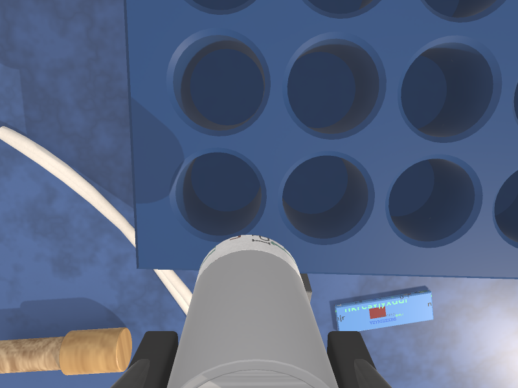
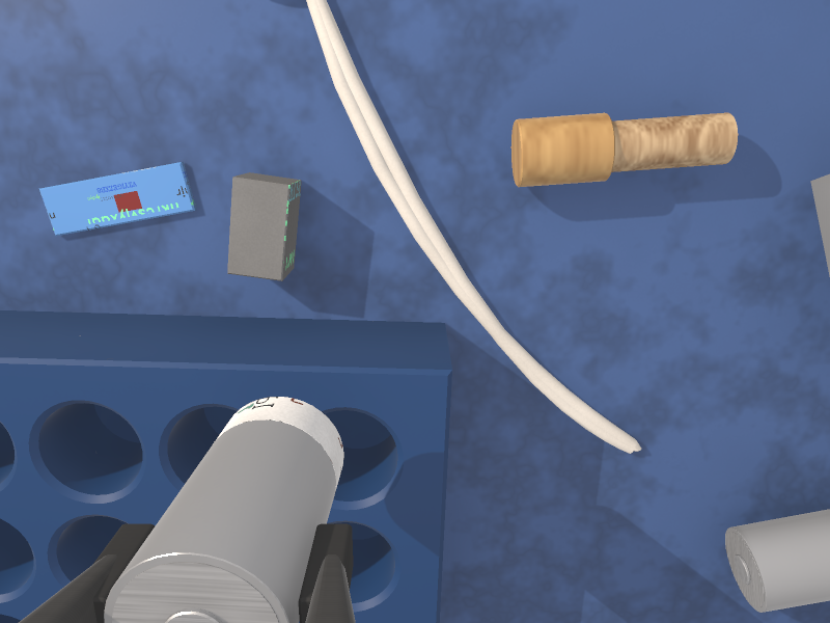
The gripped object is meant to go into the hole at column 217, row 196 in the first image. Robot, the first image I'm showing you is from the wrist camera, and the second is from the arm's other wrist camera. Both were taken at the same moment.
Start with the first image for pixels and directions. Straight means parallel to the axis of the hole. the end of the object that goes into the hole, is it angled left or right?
left

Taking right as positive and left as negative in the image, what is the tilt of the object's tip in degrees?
-2.0°

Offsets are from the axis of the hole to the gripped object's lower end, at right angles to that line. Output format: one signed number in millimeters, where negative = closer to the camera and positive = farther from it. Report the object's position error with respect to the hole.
18

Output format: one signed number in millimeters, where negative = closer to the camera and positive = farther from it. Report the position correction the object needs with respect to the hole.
-18

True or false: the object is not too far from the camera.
False

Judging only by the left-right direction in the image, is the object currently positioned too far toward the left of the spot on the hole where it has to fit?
No
